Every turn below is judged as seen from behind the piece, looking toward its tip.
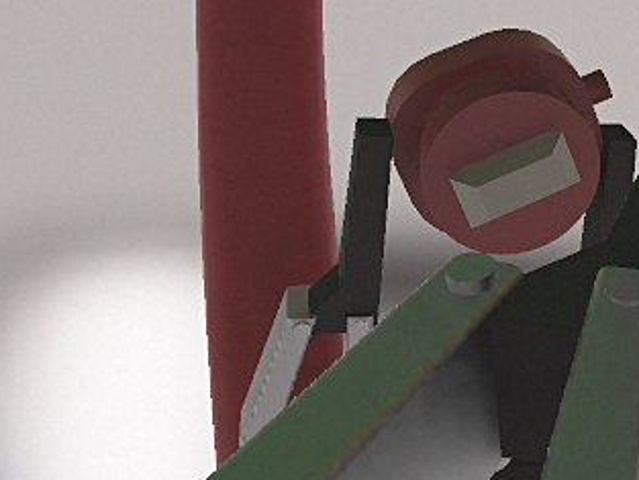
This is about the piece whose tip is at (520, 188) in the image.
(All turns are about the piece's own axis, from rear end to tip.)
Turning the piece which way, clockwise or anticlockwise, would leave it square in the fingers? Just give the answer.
anticlockwise
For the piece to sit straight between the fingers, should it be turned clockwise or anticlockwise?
anticlockwise
